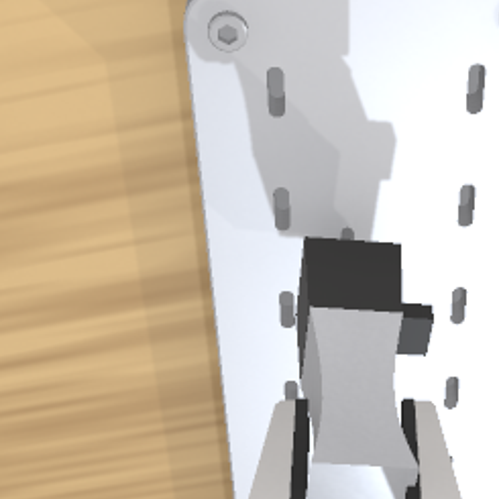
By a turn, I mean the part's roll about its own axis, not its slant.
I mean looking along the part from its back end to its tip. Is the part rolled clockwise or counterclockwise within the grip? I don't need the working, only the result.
clockwise
